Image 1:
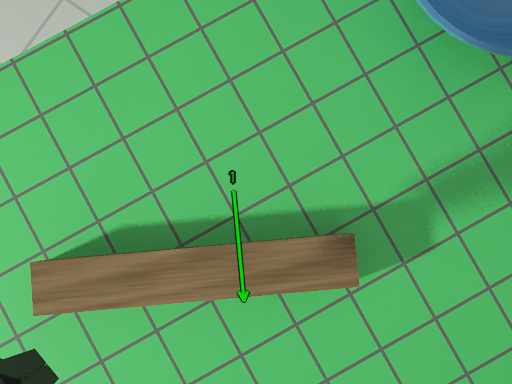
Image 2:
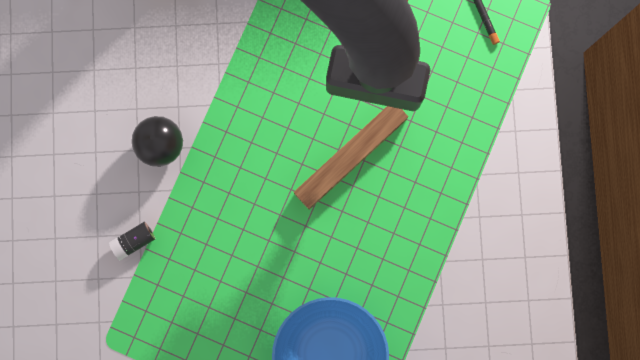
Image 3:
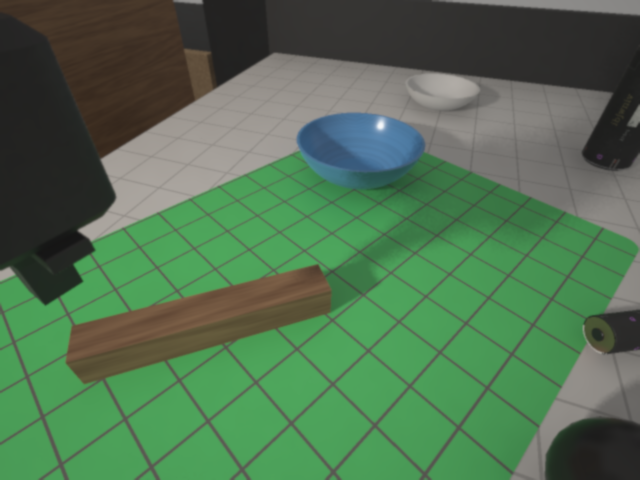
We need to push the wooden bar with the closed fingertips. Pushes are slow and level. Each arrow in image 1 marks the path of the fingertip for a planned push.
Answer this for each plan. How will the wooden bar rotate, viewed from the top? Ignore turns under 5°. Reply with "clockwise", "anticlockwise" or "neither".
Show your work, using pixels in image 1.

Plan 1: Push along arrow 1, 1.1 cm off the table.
Center of mass: (197, 272)
Path: (233, 191) to (244, 300)
Looking along the push, its line passes 2.3 cm left of the center of mass.
Pushing on the left turns it clockwise.
Answer: clockwise
